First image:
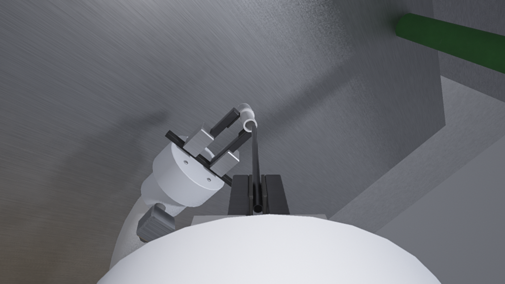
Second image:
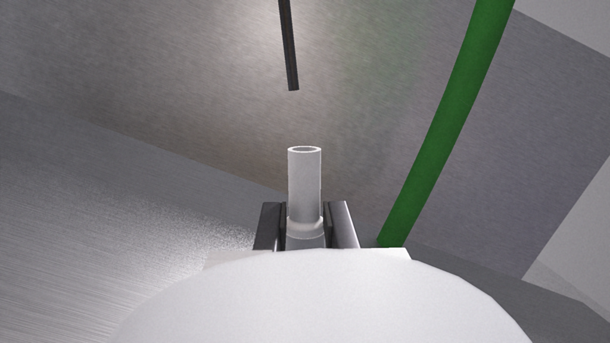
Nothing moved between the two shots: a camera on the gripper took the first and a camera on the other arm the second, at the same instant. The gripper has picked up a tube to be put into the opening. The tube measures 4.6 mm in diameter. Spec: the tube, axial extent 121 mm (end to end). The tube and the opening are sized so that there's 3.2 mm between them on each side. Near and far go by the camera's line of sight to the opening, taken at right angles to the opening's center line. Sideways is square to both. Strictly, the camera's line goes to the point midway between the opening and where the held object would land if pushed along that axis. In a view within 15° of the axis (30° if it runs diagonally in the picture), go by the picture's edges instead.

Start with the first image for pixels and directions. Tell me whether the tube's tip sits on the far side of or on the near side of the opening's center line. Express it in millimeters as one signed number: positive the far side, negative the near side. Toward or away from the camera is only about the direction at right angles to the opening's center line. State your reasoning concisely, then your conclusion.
The first image: tip at [254, 127], opening at [250, 125]
The second image: tip at [293, 90], opening at [304, 149]
Let g be the gap along the axis, d the offset away from the first image's camera, and s the offset to the right in the first image
s ≈ 2.5 mm
In the first image it looks 2.8 mm out along the axis: 0.33 g + 0.94 d - 0.01 s = 2.8
In the second image it looks 24.6 mm out along the axis: 0.98 g - 0.06 d + 0.18 s = 24.6
Solving: g = 24.3 mm, d = -5.5 mm
Answer: -5.5

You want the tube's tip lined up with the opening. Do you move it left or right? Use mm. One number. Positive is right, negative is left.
-2.5

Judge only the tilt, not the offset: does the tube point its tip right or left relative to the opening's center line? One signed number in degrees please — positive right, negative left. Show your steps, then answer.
Tip at [254, 127]
50 mm back along its center line: [255, 148]
If it were straight, that would be at [264, 148]
The difference has a component of 8.1 px left
At about 1.38 px/mm, that's 8.1 / 1.38 = 5.9 mm
Its tail end leans asin(5.9 / 50) = 7° that way, so its tip points right
Answer: 7
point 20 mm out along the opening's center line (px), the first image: [253, 132]
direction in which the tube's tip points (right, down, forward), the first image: [-0.01, -0.36, 0.93]
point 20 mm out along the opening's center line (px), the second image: [304, 100]
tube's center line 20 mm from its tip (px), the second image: [288, 38]
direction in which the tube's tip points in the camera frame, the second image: [0.10, 0.93, 0.35]
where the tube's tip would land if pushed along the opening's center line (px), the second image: [294, 147]
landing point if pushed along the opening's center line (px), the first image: [250, 119]
